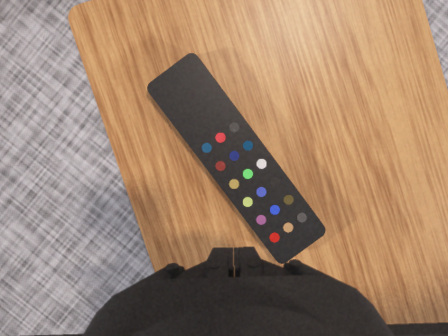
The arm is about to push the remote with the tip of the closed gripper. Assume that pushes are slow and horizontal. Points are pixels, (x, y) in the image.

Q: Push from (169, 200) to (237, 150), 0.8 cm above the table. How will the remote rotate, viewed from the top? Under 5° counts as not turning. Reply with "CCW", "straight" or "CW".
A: CW
